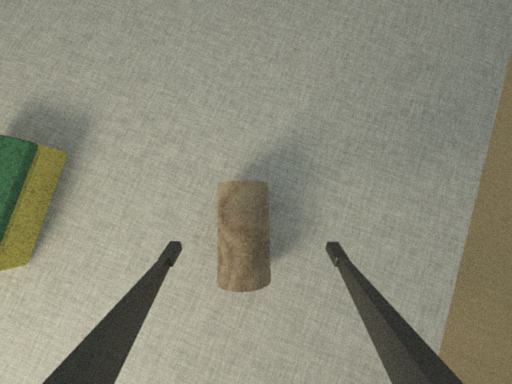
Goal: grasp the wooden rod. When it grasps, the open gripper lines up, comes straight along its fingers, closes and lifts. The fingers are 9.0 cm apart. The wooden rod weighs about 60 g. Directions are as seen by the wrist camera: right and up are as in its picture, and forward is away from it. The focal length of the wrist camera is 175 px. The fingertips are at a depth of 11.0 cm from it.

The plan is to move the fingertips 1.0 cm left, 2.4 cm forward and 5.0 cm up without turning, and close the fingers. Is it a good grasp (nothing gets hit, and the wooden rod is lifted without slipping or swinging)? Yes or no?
No

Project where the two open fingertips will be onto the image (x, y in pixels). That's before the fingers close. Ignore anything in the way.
[182, 170] and [300, 170]
